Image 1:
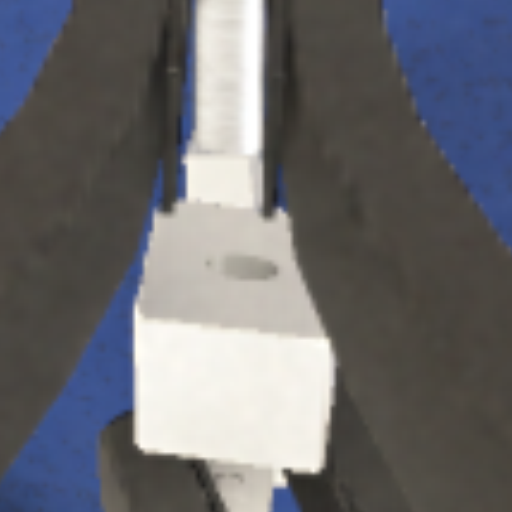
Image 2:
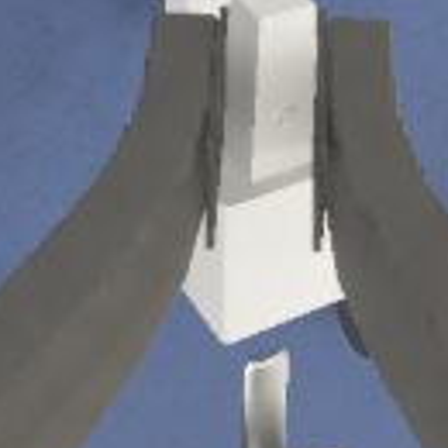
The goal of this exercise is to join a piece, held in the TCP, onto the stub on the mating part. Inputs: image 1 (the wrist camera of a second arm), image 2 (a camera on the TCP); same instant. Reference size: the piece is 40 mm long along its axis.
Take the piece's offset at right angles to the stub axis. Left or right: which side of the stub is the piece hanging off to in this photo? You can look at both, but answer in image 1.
right
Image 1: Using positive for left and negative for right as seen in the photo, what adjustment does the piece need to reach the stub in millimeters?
+1.5 mm
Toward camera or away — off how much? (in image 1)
1.9 mm toward the camera.
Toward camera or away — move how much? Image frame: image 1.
1.9 mm away from the camera.
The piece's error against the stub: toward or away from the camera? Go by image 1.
Toward
